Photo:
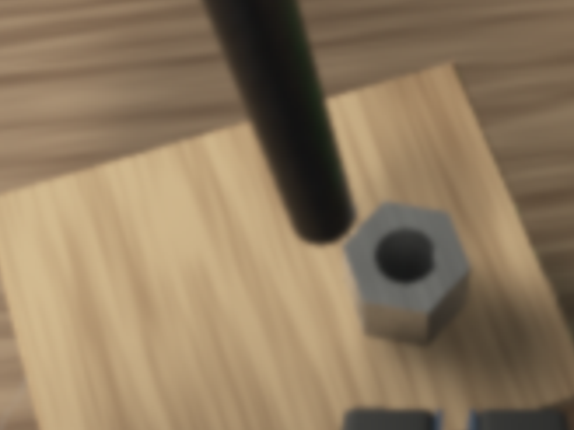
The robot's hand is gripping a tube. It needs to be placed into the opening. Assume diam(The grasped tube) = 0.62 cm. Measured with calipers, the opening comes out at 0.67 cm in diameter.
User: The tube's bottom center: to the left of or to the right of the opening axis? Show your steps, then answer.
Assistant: Bottom at (323, 215), opening at (405, 255)
Gap along the axis ≈ 18.3 mm
Pushed straight in, it lands at (335, 300)
Its miss has a component of 73.5 px to the left
Scale that way ≈ 9.5 px/mm
Offset = 73.5 / 9.5 = 7.7 mm
Answer: left
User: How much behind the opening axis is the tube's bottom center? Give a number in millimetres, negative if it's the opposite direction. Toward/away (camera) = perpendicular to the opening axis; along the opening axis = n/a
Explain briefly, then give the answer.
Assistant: Bottom at (323, 215), opening at (405, 255)
Gap along the axis ≈ 18.3 mm
Pushed straight in, it lands at (335, 300)
Its miss has a component of 39.6 px toward the viewer
Scale that way ≈ 8.57 px/mm
Offset = 39.6 / 8.57 = 4.6 mm
Answer: -4.6
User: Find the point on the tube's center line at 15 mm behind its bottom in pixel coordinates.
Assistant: (292, 123)
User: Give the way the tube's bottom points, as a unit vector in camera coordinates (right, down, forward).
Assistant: [0.09, 0.34, 0.94]
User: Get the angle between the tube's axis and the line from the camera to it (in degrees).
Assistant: 30°
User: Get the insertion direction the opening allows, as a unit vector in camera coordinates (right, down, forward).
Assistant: [0.00, 0.35, 0.94]
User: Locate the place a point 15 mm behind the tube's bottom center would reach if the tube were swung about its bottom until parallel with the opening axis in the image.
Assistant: (309, 122)
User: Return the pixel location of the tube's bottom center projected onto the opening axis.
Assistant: (405, 165)
